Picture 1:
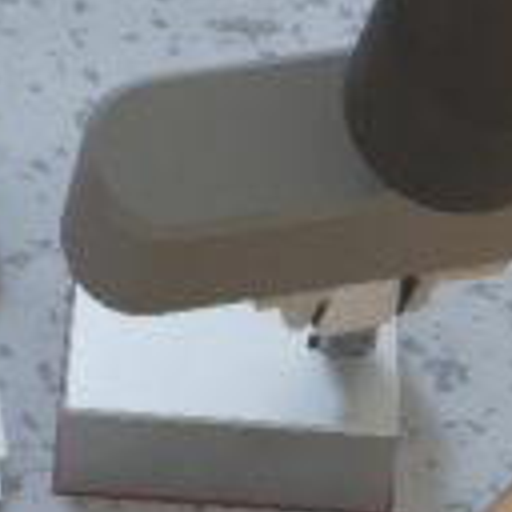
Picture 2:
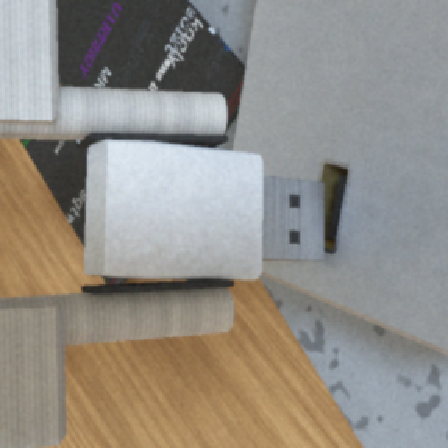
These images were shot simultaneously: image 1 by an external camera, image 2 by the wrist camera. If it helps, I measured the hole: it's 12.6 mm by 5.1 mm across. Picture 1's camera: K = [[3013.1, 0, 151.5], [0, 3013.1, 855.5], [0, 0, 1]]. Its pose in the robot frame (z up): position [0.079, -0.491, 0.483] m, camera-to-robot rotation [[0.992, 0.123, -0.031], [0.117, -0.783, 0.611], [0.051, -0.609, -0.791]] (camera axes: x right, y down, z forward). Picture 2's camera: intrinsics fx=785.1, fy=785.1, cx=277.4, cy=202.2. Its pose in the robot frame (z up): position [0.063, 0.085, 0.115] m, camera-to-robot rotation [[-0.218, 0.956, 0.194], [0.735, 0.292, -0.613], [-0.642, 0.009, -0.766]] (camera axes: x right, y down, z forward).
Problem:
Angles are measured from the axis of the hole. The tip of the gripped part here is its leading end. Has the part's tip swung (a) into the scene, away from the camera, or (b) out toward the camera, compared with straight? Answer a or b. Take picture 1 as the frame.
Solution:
a
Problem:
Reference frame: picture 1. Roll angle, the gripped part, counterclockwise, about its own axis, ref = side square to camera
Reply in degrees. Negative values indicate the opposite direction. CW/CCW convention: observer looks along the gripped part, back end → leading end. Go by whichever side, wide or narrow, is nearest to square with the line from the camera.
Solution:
23
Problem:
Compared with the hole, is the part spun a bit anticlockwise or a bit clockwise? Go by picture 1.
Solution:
anticlockwise
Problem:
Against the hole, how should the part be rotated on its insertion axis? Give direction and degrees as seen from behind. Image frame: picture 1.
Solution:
Clockwise 17°
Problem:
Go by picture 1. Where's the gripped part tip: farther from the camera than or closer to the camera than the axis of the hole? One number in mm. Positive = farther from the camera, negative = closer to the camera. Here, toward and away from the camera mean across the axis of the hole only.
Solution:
-1.0
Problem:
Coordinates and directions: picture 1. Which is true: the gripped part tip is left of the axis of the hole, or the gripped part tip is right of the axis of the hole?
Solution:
right
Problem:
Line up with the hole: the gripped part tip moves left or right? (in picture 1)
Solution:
left
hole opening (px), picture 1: [334, 343]
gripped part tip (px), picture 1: [347, 346]
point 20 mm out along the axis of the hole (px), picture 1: [343, 282]
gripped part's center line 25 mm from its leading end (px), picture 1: [357, 285]
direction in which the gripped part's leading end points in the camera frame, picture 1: [-0.02, 0.37, 0.93]
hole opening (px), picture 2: [329, 206]
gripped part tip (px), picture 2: [316, 221]
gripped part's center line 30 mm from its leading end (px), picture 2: [134, 210]
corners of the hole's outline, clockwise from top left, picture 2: [324, 162], [349, 168], [334, 250], [310, 242]
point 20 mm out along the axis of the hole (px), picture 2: [229, 204]
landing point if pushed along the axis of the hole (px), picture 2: [319, 221]
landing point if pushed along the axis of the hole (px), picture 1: [347, 348]
